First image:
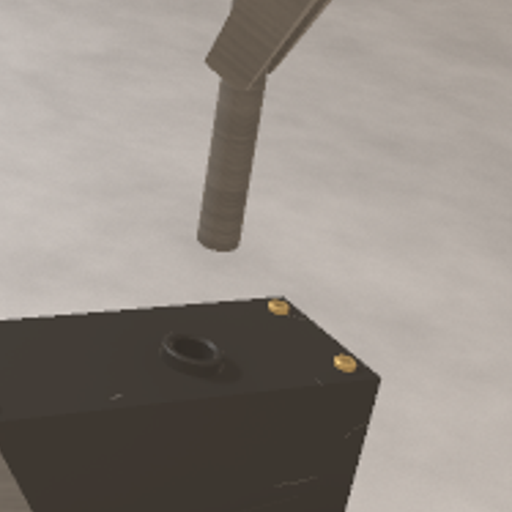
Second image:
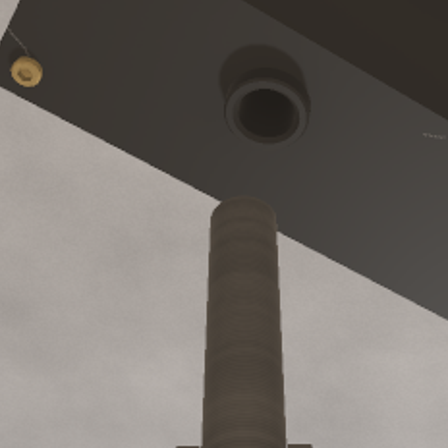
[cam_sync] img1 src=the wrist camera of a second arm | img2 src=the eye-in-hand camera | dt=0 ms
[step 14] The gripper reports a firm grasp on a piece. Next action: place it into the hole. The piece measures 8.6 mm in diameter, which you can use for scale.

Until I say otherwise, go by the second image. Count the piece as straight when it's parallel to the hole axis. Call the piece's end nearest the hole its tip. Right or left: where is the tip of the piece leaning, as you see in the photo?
left
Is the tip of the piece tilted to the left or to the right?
The tip is tilted to the left.
